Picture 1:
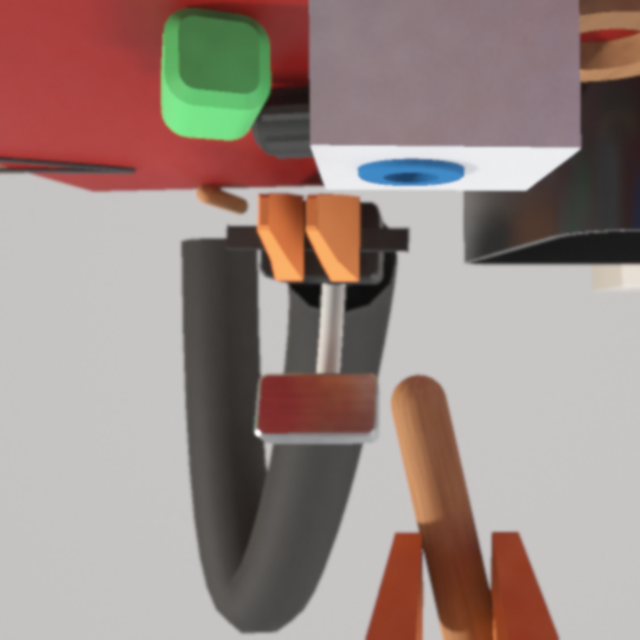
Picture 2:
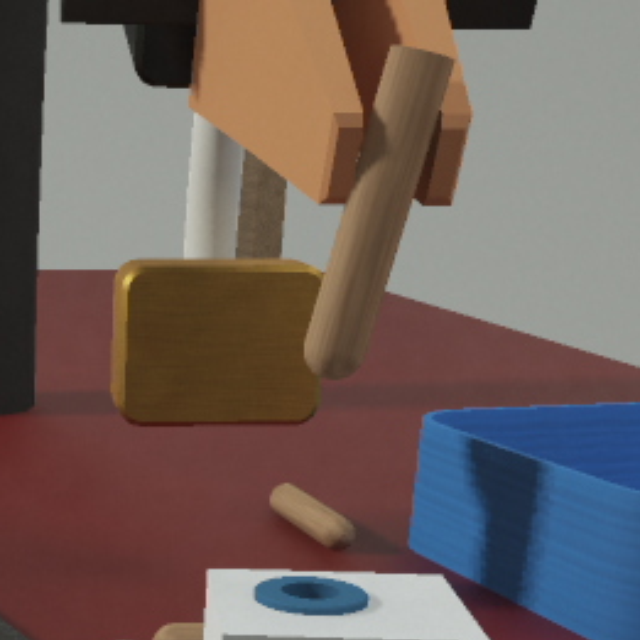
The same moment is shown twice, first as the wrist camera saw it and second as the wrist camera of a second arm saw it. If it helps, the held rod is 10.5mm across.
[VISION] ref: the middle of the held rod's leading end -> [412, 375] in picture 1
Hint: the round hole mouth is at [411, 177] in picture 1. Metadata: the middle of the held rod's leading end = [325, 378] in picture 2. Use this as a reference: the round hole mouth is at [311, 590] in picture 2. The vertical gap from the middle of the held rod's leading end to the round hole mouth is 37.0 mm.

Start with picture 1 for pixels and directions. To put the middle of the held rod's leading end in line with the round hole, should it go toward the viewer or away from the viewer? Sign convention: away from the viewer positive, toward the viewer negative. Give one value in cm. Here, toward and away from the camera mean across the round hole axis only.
0.29

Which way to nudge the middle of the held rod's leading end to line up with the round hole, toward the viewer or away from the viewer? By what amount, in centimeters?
away, 0.29 cm

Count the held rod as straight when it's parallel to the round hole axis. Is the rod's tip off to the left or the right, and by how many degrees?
The left, 12°

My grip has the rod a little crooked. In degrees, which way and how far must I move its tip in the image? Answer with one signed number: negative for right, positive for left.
-12°

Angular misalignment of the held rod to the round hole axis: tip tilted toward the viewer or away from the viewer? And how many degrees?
away, 1°

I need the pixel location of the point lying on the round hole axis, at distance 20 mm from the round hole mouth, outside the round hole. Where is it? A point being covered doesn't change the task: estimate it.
[412, 283]

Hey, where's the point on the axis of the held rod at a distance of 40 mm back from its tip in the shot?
[460, 588]

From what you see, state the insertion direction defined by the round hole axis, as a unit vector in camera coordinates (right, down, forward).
[-0.01, -1.00, 0.00]

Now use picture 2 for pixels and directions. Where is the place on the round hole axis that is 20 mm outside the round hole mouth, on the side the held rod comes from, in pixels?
[320, 480]

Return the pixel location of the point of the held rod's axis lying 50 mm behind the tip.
[417, 70]

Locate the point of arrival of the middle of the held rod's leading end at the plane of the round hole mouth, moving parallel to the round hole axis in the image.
[307, 586]

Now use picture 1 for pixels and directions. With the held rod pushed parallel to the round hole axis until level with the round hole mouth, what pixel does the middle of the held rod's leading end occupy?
[410, 174]
